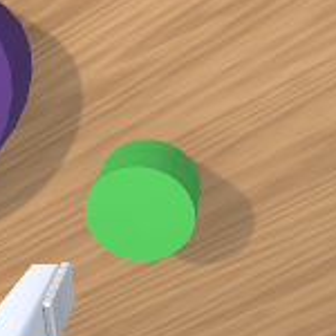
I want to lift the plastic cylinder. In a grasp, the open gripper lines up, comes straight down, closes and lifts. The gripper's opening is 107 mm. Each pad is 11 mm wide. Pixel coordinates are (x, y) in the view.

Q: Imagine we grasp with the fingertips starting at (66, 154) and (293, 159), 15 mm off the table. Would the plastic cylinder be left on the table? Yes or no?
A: Yes
